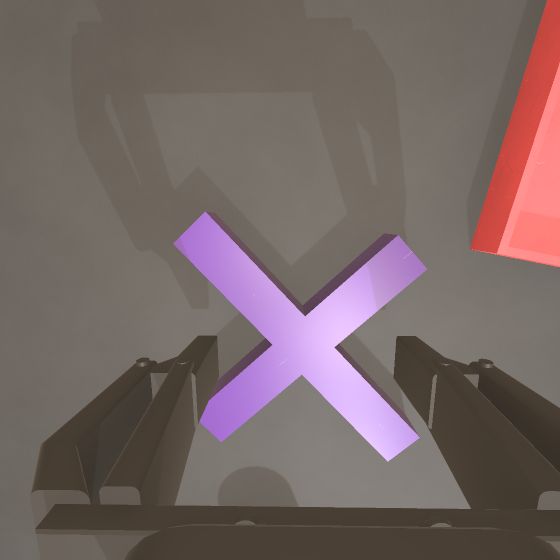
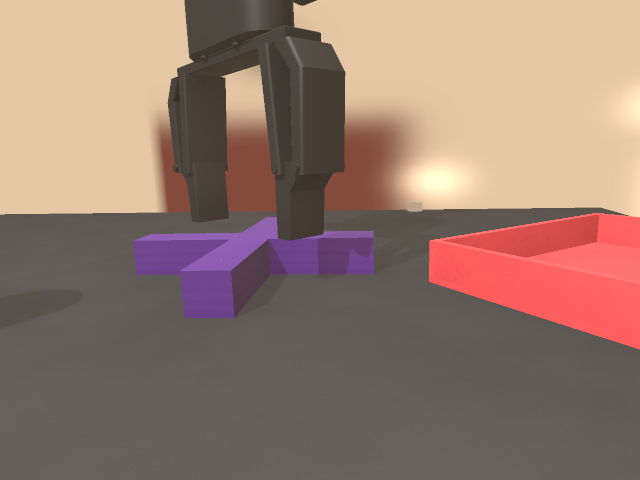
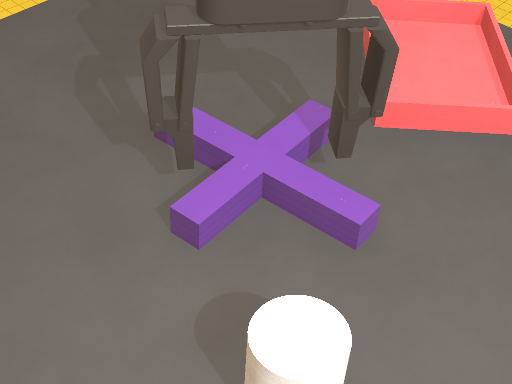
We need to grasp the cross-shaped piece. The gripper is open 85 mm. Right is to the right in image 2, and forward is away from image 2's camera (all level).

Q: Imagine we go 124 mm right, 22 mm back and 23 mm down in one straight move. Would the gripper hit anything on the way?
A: Yes.
